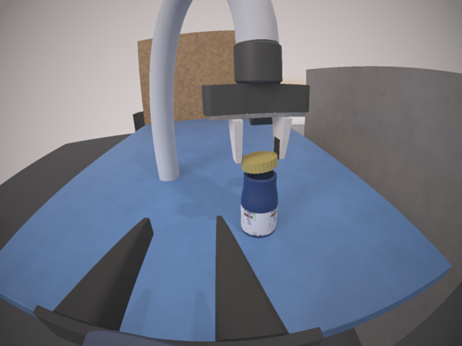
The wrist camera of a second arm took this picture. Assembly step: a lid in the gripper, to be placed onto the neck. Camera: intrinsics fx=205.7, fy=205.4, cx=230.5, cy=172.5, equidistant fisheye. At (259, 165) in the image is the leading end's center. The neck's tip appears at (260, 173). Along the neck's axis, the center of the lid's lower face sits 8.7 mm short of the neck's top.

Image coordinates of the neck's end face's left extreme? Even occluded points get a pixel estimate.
(244, 173)
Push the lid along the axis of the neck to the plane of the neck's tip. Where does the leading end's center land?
(259, 171)
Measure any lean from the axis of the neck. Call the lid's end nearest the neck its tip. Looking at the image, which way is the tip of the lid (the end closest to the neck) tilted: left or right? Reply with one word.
right
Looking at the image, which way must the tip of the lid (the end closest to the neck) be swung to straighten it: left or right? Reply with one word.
left
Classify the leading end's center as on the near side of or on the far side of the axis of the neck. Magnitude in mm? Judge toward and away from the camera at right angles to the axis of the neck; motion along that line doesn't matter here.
Can't tell exactly from this view: somewhere between 3 mm to the near side and 10 mm to the far side. I'd look again from closer, or from another side.
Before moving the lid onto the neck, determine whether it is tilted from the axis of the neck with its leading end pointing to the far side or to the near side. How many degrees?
Near side, 1 deg
